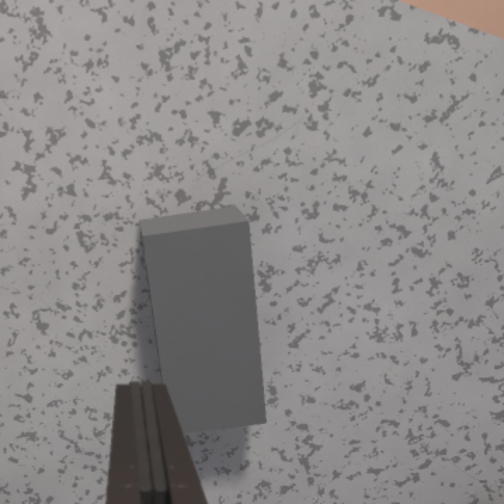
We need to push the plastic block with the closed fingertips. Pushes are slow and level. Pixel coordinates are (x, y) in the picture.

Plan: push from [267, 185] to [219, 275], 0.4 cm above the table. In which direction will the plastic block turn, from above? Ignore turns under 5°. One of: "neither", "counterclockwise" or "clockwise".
counterclockwise
